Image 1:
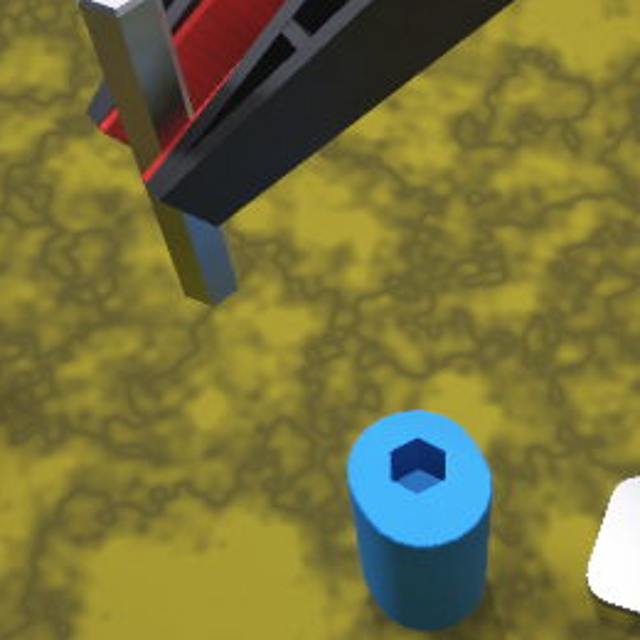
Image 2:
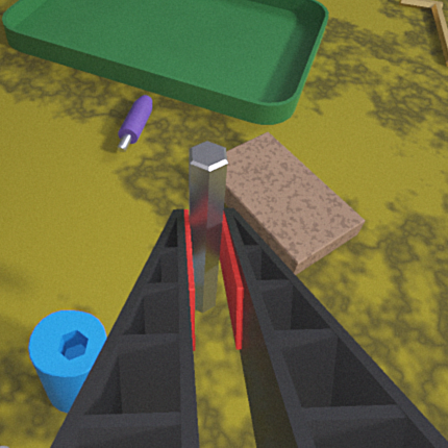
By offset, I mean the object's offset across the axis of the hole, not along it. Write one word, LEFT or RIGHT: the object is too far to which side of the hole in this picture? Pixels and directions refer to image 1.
LEFT
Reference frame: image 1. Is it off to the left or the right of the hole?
left
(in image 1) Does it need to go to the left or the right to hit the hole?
right
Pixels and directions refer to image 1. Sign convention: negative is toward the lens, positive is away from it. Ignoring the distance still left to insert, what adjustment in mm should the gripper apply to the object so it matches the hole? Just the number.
-32.7
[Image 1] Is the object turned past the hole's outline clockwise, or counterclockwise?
counterclockwise
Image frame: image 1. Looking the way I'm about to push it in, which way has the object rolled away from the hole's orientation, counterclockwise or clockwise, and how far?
Counterclockwise, 8°.
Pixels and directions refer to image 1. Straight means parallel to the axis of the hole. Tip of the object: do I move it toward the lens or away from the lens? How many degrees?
Toward the lens, 4°
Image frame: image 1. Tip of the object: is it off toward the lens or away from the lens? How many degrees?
Away from the lens, 4°
